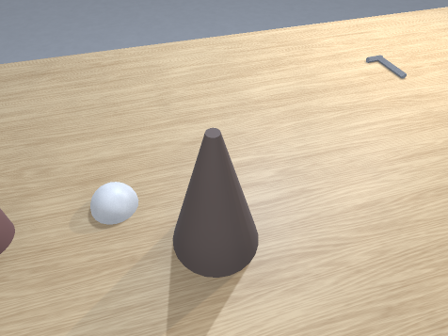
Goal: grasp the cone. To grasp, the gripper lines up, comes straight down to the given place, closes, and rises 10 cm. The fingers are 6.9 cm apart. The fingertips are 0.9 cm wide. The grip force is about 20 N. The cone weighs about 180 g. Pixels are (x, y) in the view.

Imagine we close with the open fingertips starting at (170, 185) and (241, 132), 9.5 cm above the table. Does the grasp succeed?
Yes.
